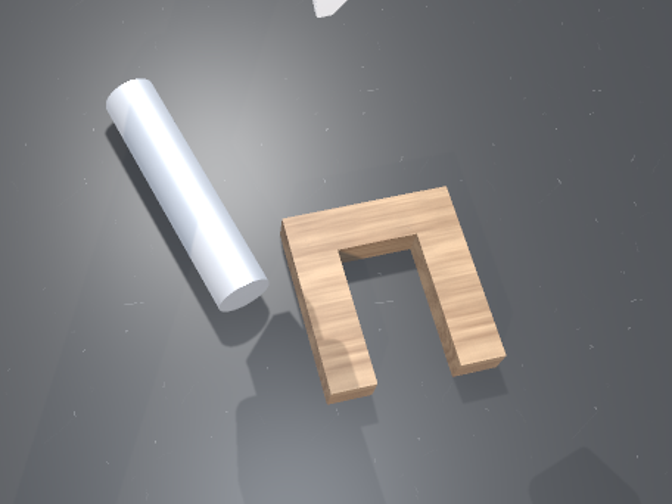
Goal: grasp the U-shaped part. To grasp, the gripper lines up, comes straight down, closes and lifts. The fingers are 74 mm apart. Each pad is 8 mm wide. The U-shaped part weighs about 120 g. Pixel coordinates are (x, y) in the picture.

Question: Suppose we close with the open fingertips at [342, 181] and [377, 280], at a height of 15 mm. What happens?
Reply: It's held firmly, and lifts cleanly.
